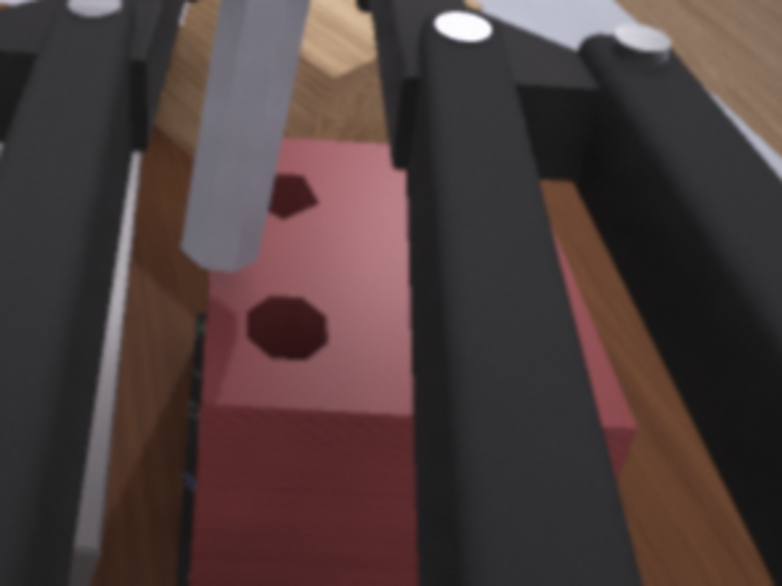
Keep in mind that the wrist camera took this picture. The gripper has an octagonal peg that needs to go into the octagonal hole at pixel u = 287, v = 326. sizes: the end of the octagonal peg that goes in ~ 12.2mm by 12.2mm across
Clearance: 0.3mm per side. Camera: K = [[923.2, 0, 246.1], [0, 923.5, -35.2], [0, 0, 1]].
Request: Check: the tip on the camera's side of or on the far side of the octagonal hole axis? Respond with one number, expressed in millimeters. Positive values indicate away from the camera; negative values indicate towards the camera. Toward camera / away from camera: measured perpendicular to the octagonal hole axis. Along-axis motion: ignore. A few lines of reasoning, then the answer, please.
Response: Tip at x=220, y=243, octagonal hole at x=287, y=326
Gap along the axis ≈ 8.1 mm
Pushed straight in, it lands at x=217, y=282
Its miss has a component of 36.6 px away from the camera
Scale that way ≈ 4.75 px/mm
Offset = 36.6 / 4.75 = 7.7 mm
So: 7.7

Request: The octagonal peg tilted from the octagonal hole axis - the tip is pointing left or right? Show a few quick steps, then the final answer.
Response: Tip at x=220, y=243
30 mm back along its center line: x=248, y=86
If it were straight, that would be at x=232, y=84
The difference has a component of 16.5 px right
At about 6.85 px/mm, that's 16.5 / 6.85 = 2.4 mm
Its back end leans asin(2.4 / 30) = 5° that way, so its tip points left
So: left

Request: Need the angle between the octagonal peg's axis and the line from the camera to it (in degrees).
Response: 48°

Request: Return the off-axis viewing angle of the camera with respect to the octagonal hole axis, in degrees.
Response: 44°
